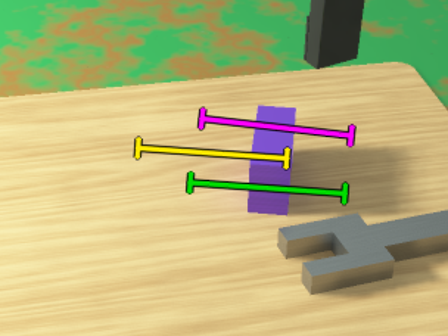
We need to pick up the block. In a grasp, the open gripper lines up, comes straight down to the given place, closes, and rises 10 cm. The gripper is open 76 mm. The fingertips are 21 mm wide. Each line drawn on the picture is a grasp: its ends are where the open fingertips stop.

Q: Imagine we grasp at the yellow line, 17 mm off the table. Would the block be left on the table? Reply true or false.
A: true
